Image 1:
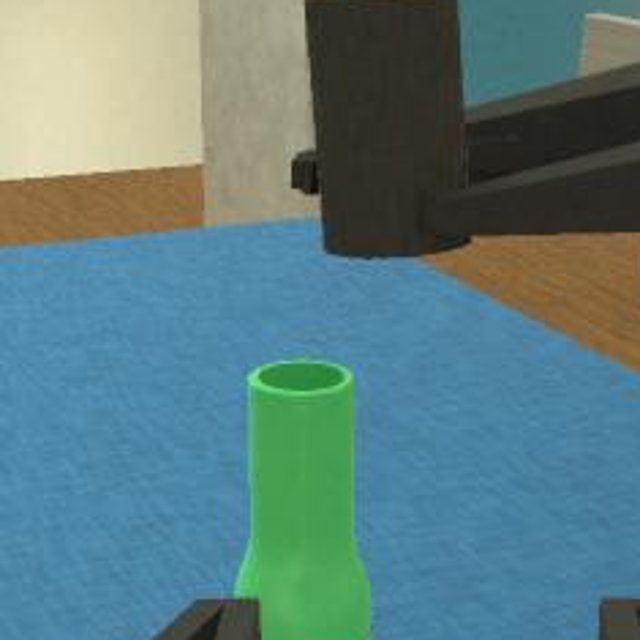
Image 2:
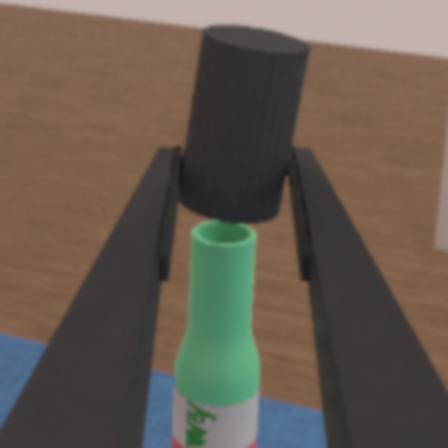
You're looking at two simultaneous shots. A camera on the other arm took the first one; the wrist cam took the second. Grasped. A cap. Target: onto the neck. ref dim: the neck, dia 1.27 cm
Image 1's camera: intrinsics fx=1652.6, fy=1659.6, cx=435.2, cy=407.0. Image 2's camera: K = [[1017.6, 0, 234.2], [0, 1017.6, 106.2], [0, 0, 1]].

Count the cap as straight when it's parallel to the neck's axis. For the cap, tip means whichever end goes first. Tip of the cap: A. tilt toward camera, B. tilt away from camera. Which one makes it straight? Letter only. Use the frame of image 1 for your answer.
B
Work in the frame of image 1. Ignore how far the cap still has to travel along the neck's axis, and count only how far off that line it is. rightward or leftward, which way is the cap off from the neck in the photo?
rightward
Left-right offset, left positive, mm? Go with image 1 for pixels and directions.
-12 mm
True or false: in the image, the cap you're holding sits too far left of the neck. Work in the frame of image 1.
False
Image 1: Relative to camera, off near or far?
Far
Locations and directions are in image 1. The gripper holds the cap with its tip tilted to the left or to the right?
The tip is tilted to the right.
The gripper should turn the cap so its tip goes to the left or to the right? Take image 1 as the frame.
So the tip goes to the left.
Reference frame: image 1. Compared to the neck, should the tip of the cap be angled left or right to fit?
Left.
